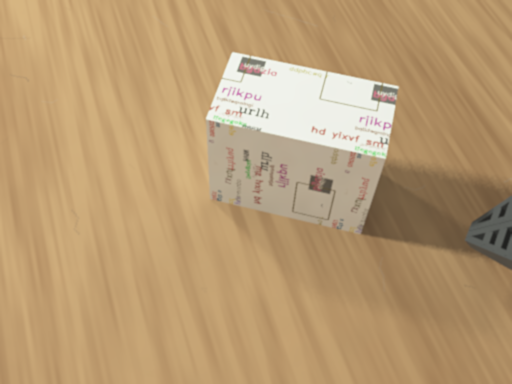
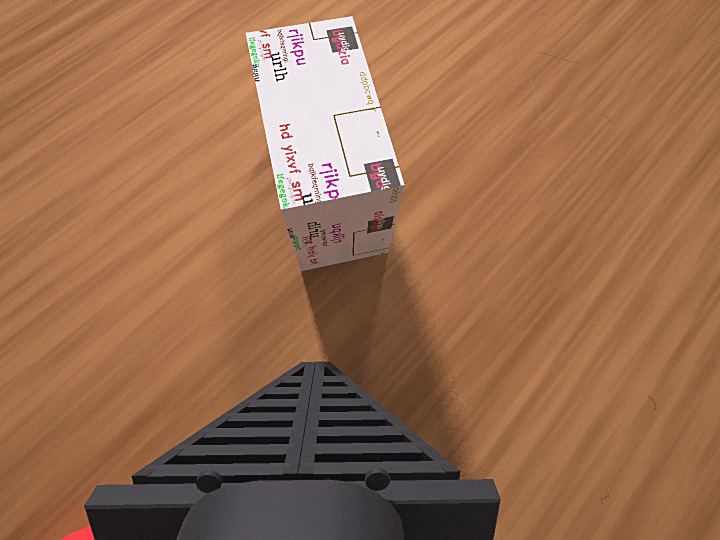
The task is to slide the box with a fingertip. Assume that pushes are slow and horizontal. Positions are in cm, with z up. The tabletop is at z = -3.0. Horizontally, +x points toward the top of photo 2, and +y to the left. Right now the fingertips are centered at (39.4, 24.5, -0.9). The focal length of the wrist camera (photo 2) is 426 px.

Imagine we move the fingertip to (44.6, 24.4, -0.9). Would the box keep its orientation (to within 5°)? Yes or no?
Yes

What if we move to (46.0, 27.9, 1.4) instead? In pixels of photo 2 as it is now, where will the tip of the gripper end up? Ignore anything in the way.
(216, 159)
